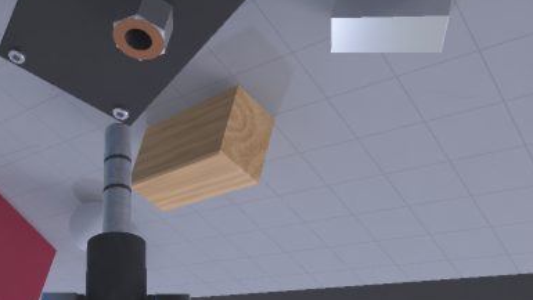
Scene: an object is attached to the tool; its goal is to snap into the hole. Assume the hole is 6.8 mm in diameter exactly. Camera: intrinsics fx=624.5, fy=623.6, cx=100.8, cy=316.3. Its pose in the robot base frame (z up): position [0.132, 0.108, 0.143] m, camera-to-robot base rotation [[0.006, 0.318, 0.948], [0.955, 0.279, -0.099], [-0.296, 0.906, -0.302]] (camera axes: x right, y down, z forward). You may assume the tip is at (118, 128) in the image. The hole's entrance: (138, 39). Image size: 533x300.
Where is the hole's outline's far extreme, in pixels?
(135, 49)
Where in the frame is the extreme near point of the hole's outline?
(141, 29)
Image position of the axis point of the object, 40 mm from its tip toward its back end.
(116, 286)
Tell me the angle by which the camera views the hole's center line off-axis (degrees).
49 deg
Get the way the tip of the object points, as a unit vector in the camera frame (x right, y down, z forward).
[0.02, -0.95, 0.31]
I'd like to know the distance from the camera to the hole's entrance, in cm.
16.1 cm
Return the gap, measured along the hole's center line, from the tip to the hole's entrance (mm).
20.1 mm
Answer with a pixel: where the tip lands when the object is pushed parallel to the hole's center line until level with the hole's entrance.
(141, 61)
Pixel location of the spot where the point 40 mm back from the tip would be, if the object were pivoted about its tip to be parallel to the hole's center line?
(65, 278)
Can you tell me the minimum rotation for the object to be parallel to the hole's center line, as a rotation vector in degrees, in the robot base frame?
[16, -1, 0]
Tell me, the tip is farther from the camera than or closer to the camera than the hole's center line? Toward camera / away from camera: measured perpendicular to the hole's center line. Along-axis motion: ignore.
Farther
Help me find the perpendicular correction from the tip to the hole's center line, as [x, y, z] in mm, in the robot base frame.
[-7.0, -1.2, 0.0]
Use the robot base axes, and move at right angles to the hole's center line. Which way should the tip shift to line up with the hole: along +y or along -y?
-y
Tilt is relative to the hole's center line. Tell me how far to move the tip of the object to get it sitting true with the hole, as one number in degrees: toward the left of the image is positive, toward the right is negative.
-16°
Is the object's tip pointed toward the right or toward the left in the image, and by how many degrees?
Toward the left, 16°
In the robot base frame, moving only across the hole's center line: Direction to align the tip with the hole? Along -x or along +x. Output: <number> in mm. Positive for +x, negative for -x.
-7.0
